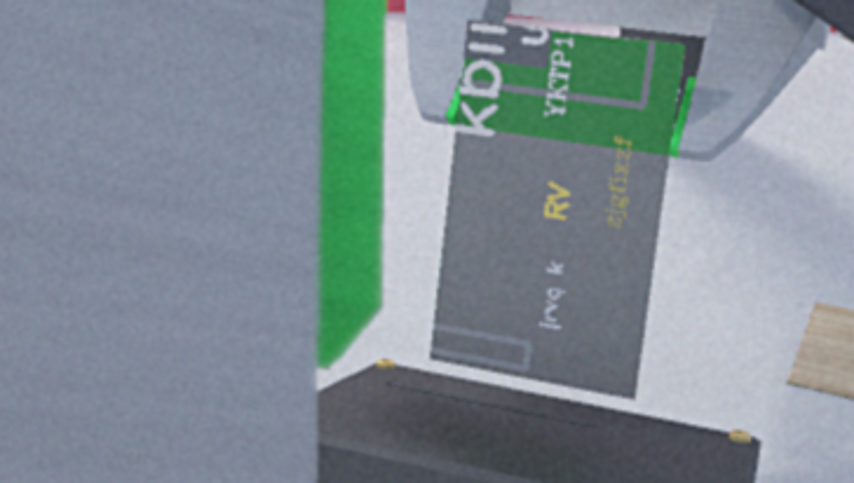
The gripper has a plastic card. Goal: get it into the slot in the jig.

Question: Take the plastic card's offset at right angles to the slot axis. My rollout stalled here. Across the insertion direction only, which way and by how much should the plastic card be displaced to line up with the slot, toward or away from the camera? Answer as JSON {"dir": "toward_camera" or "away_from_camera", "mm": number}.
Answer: {"dir": "away_from_camera", "mm": 5}
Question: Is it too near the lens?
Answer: Yes
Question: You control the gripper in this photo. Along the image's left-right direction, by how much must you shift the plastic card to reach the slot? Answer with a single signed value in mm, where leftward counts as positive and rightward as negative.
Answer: +10 mm
